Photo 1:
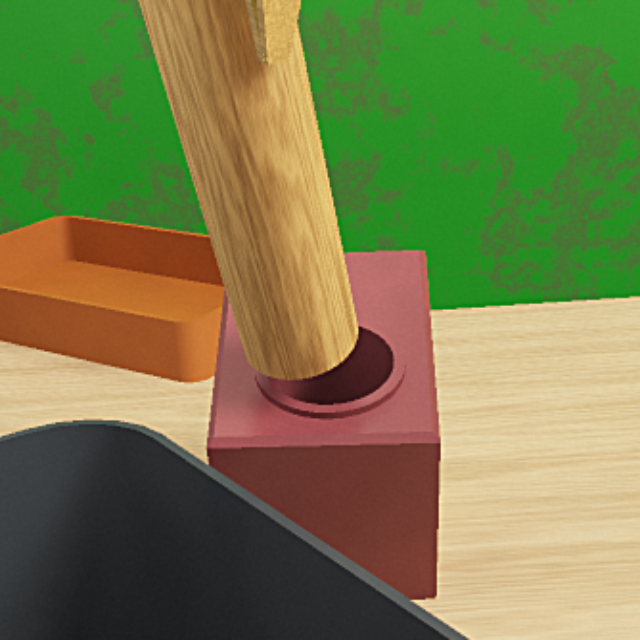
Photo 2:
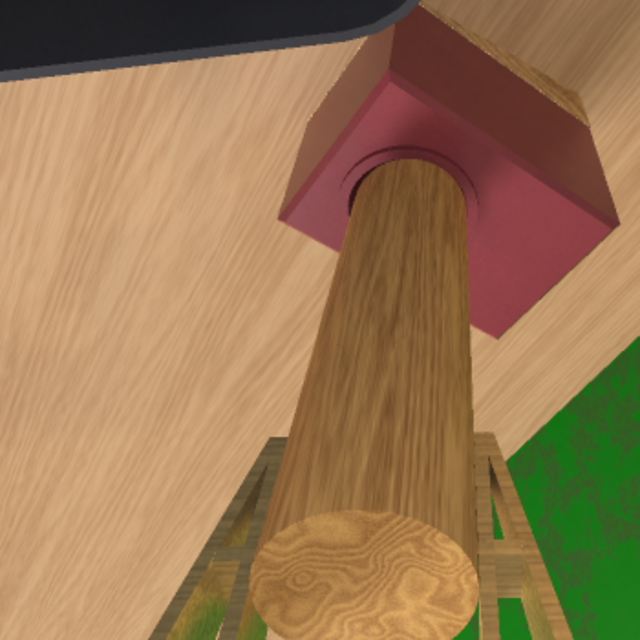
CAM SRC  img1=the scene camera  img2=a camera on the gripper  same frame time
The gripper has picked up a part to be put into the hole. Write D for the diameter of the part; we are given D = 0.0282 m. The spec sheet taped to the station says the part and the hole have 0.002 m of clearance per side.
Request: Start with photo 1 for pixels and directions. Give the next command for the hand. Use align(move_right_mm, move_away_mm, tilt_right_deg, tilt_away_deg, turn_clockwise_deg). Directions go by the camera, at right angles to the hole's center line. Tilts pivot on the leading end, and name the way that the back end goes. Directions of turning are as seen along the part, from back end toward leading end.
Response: align(6.8, 2.9, 7, 5, 0)
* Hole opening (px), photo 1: [329, 362]
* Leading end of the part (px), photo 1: [300, 337]
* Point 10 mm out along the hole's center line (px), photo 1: [327, 330]
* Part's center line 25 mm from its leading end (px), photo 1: [281, 259]
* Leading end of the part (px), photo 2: [410, 211]
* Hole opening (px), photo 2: [407, 210]
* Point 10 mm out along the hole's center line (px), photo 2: [406, 232]
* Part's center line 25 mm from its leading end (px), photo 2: [404, 259]
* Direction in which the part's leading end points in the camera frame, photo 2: [-0.01, -0.46, 0.89]
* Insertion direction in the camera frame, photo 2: [-0.02, -0.59, 0.81]
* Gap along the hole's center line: 10.8 mm
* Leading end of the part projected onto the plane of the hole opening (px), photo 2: [411, 188]
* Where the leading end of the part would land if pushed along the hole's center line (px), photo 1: [302, 371]
